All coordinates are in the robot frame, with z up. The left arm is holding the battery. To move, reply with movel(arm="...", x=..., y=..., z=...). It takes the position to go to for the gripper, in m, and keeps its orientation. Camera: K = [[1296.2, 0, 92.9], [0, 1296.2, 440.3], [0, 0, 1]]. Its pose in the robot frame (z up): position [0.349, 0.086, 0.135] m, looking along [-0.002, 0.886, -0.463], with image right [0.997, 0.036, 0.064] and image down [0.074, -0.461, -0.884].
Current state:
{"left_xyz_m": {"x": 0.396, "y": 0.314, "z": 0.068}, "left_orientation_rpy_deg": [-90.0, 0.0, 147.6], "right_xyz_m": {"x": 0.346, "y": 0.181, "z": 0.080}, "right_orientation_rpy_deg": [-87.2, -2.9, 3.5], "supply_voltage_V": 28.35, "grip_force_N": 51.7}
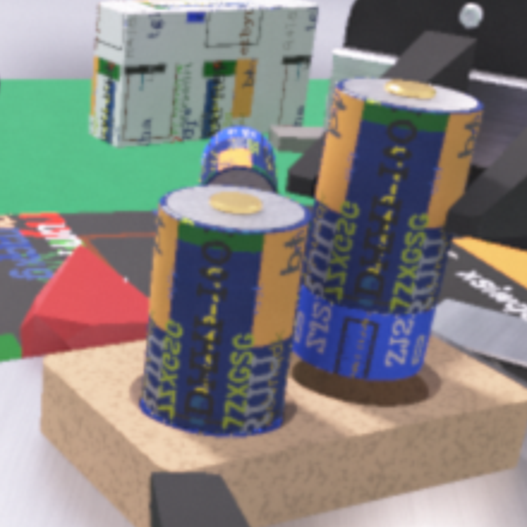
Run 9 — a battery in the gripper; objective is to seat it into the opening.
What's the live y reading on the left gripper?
0.314 m
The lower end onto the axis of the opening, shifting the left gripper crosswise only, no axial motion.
movel(arm="left", x=0.398, y=0.313, z=0.068)
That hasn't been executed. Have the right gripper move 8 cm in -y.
movel(arm="right", x=0.346, y=0.101, z=0.080)
